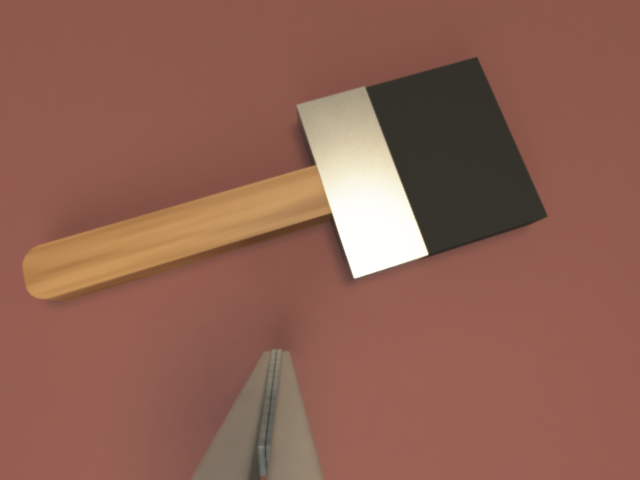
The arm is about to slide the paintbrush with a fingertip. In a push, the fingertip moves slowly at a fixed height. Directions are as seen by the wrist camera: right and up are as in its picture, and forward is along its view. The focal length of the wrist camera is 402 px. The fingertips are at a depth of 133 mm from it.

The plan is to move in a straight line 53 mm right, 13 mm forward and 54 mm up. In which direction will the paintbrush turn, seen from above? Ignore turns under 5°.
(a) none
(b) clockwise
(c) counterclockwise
c
